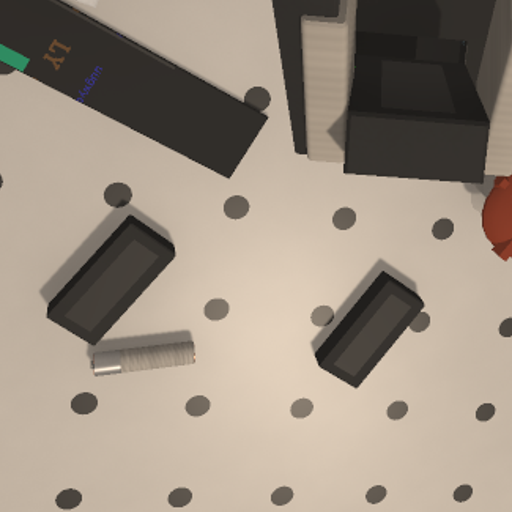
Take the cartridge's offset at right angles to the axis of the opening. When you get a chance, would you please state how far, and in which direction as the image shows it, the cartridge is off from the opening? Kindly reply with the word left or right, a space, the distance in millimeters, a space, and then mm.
right 1 mm
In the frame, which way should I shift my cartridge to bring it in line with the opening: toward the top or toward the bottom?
top
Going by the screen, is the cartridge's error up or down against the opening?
The error is down on the screen.
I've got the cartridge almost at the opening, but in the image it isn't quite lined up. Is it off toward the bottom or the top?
bottom
